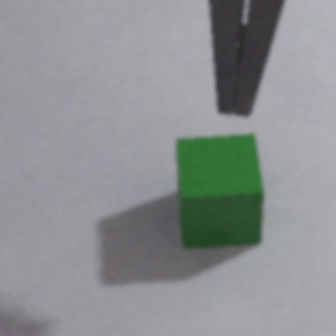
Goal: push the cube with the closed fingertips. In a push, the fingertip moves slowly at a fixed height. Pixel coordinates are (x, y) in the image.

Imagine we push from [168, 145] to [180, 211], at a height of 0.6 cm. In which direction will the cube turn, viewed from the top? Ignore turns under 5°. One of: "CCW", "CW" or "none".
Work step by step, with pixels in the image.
In the image, it goes mostly down.
The center of mass is at [218, 191]. Projected to the push's height, it's at [218, 208].
The push's line passes left of the center of mass.
Pushing down, left of the center of mass, turns it counterclockwise.
Answer: CCW
